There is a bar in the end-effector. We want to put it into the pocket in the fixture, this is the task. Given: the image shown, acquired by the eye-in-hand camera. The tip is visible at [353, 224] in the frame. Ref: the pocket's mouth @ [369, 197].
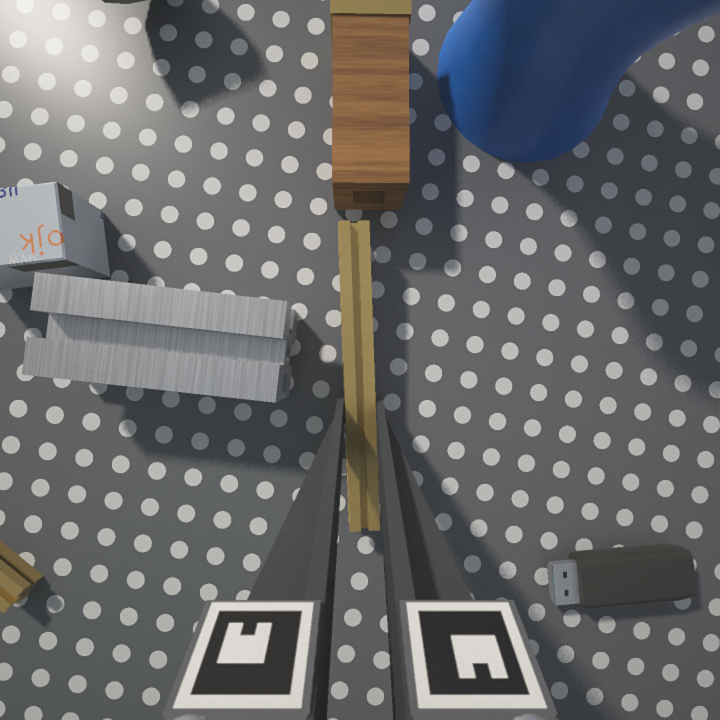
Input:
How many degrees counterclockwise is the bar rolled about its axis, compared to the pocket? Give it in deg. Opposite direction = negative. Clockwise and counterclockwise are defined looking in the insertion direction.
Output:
-3

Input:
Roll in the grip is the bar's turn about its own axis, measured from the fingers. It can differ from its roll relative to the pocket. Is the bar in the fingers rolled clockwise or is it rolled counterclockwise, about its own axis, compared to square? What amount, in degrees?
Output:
4 degrees clockwise

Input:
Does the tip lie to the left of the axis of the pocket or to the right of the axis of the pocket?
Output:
Left

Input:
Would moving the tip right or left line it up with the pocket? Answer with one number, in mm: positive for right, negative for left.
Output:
5

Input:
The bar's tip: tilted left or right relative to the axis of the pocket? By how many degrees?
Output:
2 degrees left

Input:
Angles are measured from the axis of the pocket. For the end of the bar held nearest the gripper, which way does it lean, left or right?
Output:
right

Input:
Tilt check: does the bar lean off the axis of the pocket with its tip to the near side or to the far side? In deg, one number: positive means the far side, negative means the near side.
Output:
-3

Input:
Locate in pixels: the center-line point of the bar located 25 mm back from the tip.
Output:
[355, 299]

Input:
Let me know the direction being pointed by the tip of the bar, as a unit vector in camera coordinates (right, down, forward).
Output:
[-0.04, -1.00, -0.04]

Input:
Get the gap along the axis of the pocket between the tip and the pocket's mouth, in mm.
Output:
9

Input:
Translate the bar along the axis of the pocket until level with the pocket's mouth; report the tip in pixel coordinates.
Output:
[353, 196]
